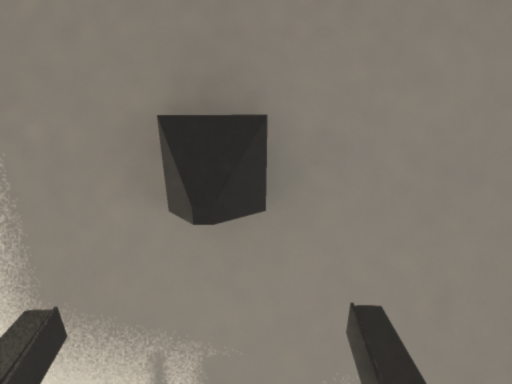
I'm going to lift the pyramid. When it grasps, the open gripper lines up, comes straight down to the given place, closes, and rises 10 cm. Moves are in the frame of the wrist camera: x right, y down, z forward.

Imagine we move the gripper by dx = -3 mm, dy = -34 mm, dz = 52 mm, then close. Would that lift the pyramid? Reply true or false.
true

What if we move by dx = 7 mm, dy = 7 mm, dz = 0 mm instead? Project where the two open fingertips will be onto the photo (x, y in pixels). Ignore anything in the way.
(90, 347) and (375, 343)
